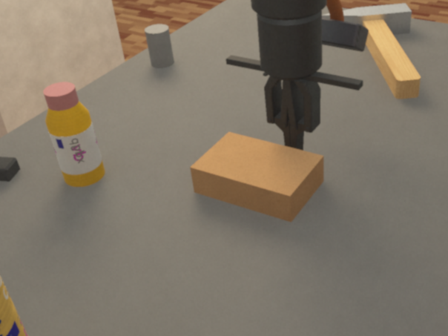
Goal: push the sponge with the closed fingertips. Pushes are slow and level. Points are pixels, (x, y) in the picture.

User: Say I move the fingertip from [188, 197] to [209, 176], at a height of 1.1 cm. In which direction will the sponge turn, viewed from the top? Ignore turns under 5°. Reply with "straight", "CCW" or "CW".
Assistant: CW
